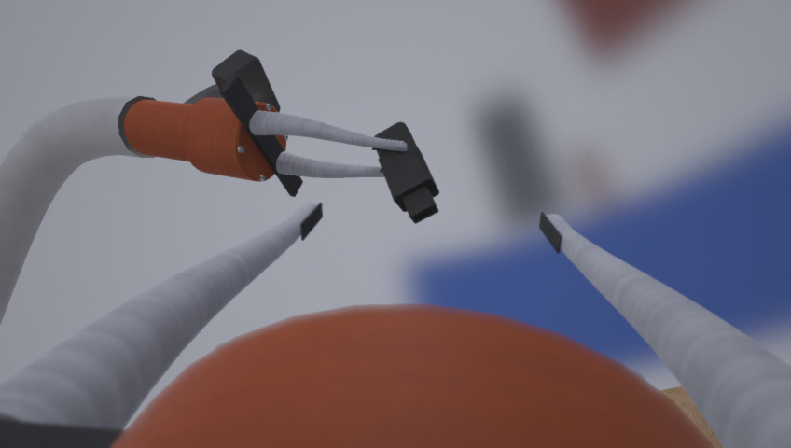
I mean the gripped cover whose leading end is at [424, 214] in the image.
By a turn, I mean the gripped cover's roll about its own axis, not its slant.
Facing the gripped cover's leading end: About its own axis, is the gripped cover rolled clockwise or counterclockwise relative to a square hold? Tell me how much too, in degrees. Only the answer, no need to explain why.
13° counterclockwise

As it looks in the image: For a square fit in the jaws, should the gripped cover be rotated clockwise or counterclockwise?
Clockwise

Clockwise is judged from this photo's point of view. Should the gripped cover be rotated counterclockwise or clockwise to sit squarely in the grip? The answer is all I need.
Clockwise
